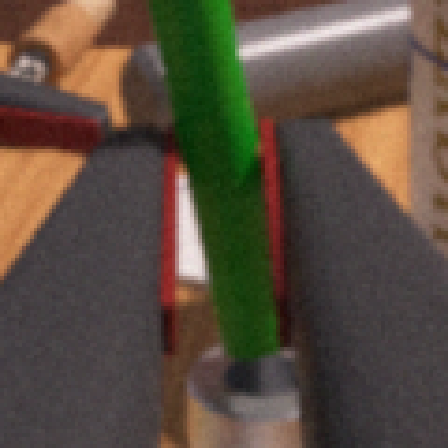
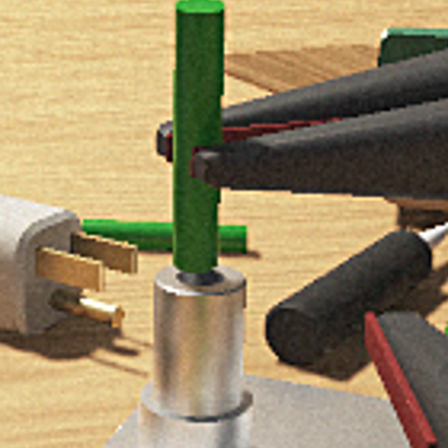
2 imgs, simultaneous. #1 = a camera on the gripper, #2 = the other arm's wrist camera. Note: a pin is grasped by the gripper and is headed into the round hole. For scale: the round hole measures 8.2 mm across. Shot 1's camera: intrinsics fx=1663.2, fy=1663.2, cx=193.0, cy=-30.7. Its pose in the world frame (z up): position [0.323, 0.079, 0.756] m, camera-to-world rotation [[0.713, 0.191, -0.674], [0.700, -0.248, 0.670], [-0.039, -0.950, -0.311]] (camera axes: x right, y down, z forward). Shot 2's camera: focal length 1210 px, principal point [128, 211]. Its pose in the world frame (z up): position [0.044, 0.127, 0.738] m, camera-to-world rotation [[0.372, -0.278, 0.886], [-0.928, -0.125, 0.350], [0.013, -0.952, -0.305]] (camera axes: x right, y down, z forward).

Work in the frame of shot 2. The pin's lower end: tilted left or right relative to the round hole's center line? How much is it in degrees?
1° right
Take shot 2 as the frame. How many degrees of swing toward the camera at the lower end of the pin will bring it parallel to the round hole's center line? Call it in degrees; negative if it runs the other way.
11
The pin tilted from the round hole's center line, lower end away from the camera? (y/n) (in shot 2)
Yes
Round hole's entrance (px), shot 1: [263, 374]
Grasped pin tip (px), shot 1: [259, 341]
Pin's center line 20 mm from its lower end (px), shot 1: [220, 154]
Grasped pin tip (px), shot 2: [195, 261]
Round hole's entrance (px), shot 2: [200, 276]
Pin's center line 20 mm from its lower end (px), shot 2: [197, 152]
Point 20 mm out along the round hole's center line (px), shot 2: [204, 162]
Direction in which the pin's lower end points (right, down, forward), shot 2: [0.01, 0.88, 0.47]
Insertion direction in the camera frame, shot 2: [-0.01, 0.95, 0.30]
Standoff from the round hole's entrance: 3.0 mm
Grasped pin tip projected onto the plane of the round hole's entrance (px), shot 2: [194, 278]
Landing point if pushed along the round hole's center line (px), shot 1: [260, 368]
